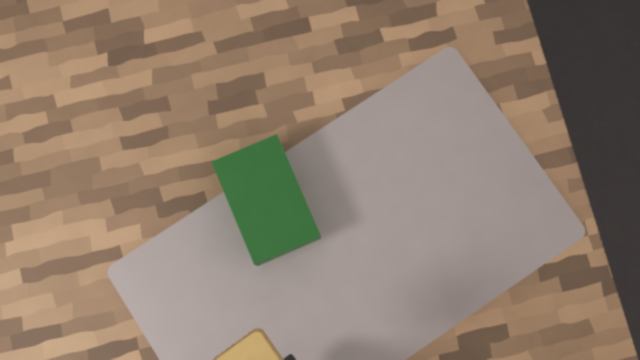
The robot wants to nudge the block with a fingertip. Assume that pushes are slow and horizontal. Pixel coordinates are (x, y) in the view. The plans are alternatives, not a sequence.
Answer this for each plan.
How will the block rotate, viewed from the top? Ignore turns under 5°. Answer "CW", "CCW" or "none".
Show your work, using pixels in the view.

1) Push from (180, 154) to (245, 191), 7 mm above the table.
Center of mass: (267, 201)
Looking along the push, its line passes 1 mm right of the center of mass.
The fingertip meets that side 52° from head-on, so it slides along it, and the force ends up left of the center of mass.
That turns it clockwise.
Answer: CW

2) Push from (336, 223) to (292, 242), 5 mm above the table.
Center of mass: (267, 201)
Looking along the push, its line passes 43 mm left of the center of mass.
Pushing on the left turns it clockwise.
Answer: CW

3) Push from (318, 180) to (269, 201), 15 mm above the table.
Center of mass: (267, 201)
Looking along the push, its line passes 1 mm left of the center of mass.
That leaves almost no lever to turn it.
Answer: none
